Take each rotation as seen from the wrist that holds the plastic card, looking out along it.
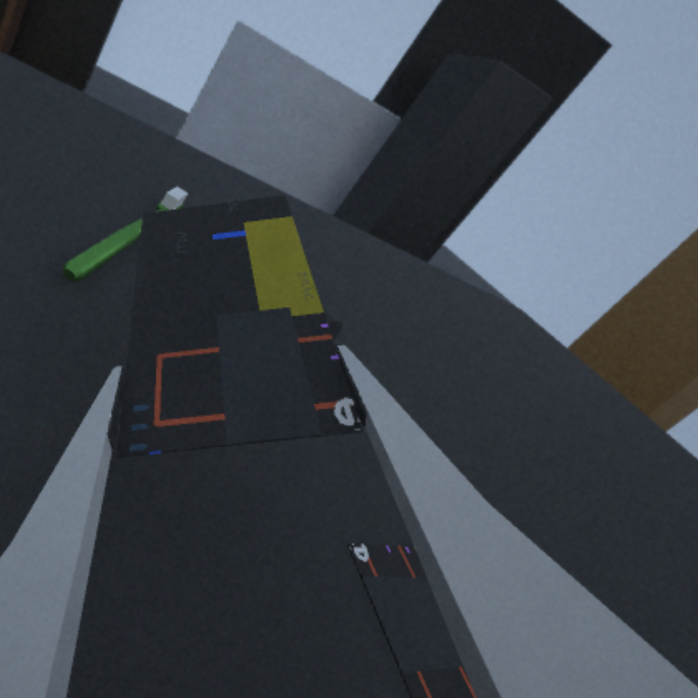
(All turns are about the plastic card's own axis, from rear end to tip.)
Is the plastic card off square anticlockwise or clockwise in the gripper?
Anticlockwise
